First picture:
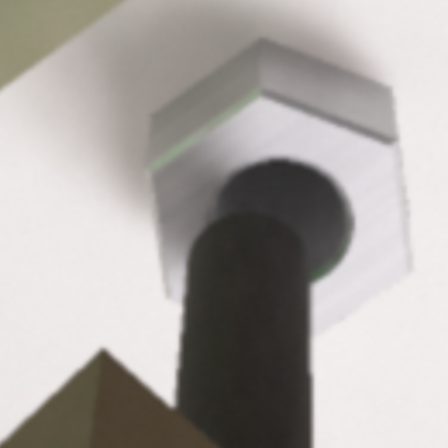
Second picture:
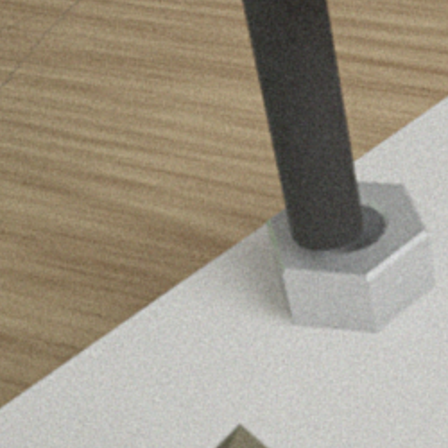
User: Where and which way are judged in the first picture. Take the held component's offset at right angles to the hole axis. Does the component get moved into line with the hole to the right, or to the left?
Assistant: right

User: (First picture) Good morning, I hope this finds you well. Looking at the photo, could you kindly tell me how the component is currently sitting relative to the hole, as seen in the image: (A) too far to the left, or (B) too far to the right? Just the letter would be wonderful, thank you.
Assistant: A

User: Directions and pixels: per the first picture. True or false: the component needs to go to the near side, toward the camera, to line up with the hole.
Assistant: True

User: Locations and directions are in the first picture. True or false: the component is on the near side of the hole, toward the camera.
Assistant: False

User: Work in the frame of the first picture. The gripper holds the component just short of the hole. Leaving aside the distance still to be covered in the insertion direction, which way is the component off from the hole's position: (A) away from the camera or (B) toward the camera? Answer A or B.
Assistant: A
